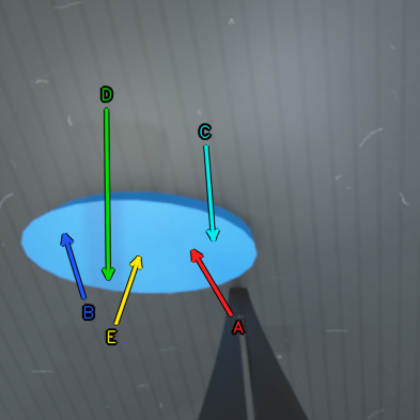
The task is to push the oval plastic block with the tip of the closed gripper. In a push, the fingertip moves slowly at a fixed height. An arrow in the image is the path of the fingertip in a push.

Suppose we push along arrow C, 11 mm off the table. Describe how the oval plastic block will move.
It slides, and turns clockwise by about 20° (seen from above).
